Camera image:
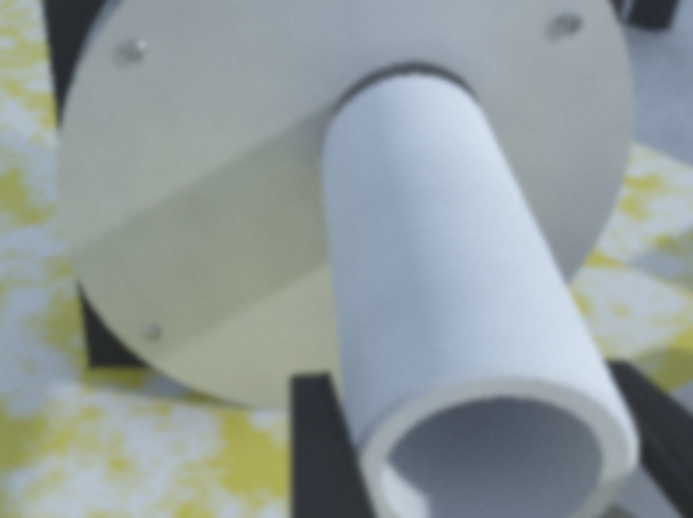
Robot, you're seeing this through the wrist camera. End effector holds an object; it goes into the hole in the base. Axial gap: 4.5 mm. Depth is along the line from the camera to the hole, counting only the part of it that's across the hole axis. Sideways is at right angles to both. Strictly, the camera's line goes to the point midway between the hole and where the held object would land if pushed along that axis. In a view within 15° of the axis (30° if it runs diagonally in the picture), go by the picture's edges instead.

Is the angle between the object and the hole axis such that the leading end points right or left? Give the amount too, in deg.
Right, 5 deg
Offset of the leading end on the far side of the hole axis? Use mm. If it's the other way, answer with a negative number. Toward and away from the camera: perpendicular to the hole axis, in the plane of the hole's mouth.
1
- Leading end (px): (402, 155)
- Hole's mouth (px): (398, 142)
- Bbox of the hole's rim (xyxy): [318, 61, 481, 213]
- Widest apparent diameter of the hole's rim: 172 px
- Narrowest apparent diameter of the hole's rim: 142 px
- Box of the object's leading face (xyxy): [321, 76, 487, 225]
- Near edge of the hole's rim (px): (364, 76)
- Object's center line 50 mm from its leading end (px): (435, 275)
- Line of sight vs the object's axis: 26 deg
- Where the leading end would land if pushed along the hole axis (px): (398, 147)
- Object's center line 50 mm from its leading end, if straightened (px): (463, 273)
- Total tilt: 5 deg
